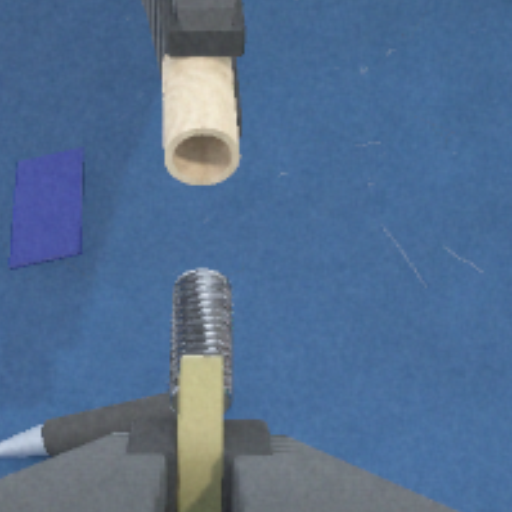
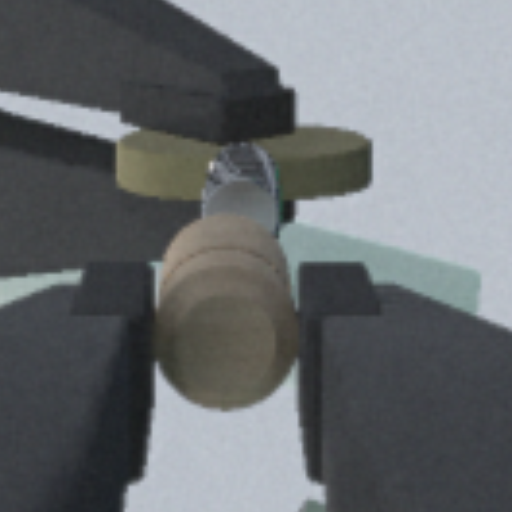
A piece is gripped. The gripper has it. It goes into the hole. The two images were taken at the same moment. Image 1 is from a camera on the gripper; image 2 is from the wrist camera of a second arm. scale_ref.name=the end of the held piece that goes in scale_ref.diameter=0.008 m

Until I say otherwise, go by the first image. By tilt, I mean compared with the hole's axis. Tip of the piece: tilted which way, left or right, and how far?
3° to the right
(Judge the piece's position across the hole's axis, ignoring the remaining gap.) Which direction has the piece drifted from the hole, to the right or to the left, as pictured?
It has drifted to the left.
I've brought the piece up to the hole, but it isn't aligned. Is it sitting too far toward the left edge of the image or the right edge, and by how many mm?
The left edge, 1 mm
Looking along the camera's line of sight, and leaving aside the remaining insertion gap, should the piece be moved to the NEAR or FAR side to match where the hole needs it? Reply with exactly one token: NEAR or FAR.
NEAR
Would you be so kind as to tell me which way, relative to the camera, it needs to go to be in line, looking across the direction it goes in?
Toward the camera
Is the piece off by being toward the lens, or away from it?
Away from the lens, 1 mm.
